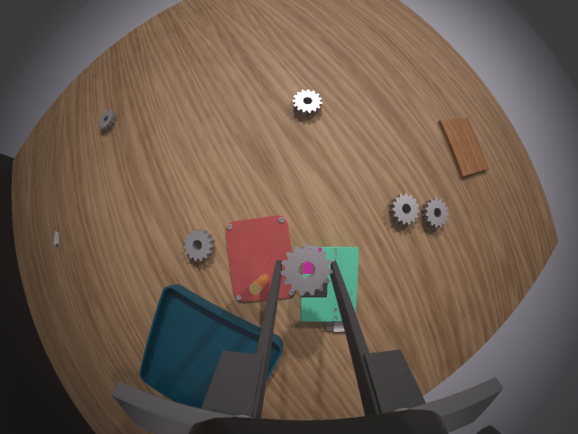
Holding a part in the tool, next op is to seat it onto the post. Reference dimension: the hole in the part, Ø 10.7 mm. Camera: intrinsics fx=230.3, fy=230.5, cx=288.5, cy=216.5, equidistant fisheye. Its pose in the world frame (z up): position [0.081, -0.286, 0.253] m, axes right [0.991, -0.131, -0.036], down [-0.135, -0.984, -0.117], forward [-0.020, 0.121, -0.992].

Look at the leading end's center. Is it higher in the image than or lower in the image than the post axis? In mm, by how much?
higher, 18 mm
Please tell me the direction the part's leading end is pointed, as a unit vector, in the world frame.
[-0.01, -0.04, -1.00]
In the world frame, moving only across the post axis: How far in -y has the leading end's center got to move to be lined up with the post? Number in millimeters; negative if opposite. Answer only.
13
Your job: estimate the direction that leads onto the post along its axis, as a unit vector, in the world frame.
[0.00, 0.00, -1.00]
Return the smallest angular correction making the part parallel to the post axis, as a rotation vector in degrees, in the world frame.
[2, -1, 0]
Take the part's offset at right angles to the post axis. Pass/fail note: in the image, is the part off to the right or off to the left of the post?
Off to the right
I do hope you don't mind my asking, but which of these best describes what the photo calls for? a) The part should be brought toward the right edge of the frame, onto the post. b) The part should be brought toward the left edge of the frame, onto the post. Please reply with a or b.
b
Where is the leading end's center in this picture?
[306, 268]
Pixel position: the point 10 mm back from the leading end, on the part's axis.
[306, 269]
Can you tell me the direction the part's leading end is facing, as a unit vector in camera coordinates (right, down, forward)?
[0.03, 0.15, 0.99]
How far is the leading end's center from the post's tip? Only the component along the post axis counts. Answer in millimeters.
Unclear from this far: probably 13 to 32 mm. A closer look would settle it.
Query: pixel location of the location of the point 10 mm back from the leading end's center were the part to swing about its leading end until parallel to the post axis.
[306, 270]
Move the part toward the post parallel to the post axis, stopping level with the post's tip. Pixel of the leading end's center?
[305, 266]
